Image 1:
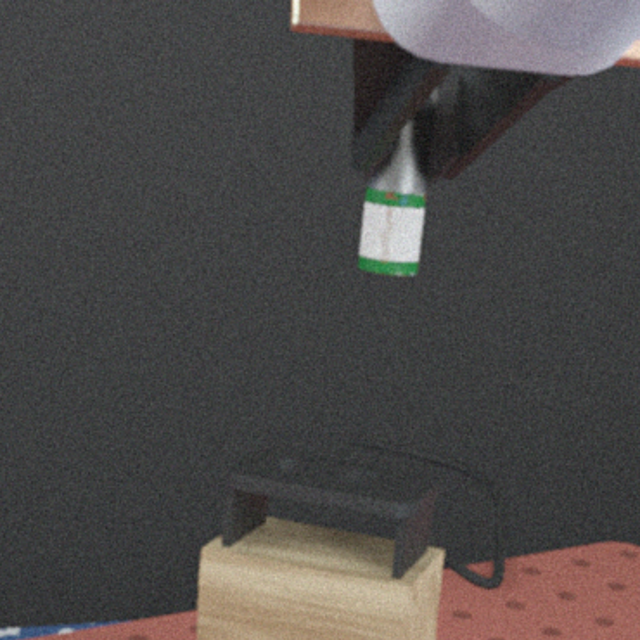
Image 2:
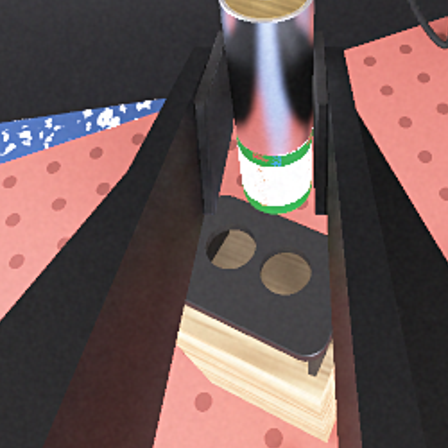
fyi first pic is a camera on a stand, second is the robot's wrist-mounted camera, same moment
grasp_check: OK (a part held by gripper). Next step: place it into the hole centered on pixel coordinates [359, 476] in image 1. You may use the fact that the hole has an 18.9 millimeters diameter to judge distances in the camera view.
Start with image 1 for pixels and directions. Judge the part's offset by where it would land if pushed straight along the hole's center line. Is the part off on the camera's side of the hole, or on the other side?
the camera's side
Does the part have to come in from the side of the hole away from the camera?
No
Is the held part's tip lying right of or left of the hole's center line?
Right
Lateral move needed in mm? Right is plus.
-1.4 mm
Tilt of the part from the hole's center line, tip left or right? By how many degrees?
Right, 0.2°
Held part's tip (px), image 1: (387, 271)
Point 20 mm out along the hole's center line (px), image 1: (366, 417)
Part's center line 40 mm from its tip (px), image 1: (401, 141)
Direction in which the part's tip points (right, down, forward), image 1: [-0.10, 0.96, 0.26]
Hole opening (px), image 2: (285, 269)
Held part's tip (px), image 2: (277, 185)
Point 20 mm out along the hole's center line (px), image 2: (284, 242)
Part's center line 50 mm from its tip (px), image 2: (269, 48)
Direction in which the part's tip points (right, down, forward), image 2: [0.00, 0.69, 0.73]
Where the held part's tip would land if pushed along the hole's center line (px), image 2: (283, 296)
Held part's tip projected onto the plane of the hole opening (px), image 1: (363, 484)
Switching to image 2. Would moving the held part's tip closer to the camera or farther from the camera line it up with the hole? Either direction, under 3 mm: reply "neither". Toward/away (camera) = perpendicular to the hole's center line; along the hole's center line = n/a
Farther
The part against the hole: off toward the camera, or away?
toward the camera
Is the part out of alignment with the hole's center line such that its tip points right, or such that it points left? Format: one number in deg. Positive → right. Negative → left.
0.1
